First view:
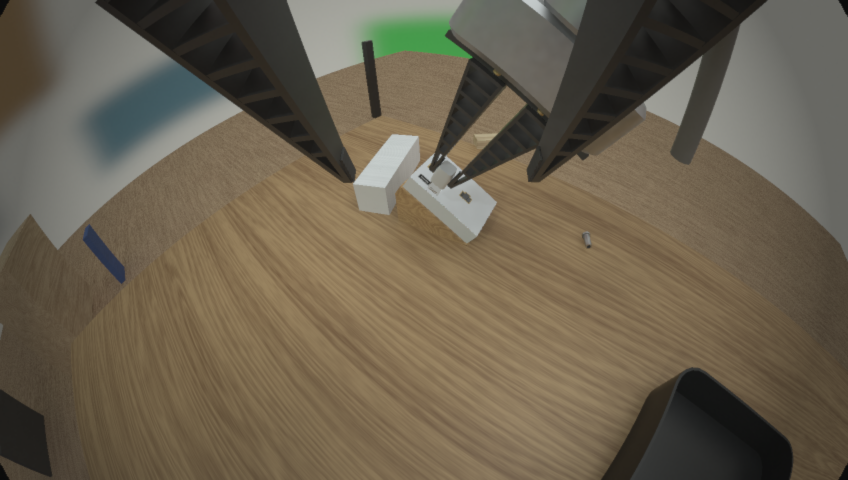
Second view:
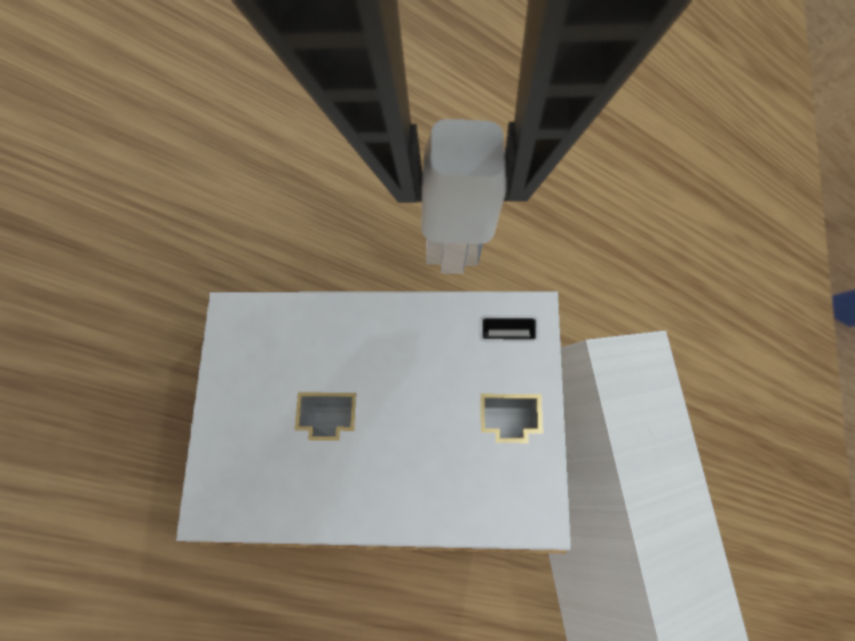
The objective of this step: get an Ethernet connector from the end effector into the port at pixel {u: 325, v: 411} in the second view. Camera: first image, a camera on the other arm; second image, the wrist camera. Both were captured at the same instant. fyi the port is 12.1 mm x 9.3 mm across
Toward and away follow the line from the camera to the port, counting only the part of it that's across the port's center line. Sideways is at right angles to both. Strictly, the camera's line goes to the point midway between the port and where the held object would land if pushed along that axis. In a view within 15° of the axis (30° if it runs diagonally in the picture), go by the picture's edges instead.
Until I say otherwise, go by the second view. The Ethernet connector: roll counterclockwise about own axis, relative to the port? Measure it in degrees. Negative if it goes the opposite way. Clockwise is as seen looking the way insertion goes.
0
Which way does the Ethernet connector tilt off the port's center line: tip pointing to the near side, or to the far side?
Near side
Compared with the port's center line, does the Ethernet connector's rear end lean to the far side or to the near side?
Far side
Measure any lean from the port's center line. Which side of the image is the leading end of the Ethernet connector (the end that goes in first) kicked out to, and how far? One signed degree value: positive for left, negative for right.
8°
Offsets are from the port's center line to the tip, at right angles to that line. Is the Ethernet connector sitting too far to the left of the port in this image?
No
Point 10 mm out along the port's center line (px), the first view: [471, 192]
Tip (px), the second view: [451, 252]
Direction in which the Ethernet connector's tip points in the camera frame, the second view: [-0.04, 0.41, 0.91]
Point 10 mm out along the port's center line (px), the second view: [315, 404]
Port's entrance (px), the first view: [465, 197]
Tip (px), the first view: [434, 189]
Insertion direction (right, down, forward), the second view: [0.06, 0.30, 0.95]
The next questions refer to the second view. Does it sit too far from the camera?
Yes.
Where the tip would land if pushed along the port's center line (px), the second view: [452, 273]
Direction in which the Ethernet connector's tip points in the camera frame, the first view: [-0.30, 0.37, 0.88]
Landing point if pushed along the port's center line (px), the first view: [427, 196]
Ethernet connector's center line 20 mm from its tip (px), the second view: [459, 199]
